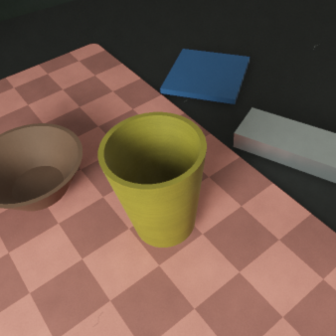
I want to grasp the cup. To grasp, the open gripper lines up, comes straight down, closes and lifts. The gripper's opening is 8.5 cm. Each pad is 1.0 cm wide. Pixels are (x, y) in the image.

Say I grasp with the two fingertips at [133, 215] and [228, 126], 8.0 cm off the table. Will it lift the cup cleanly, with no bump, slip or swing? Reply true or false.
false
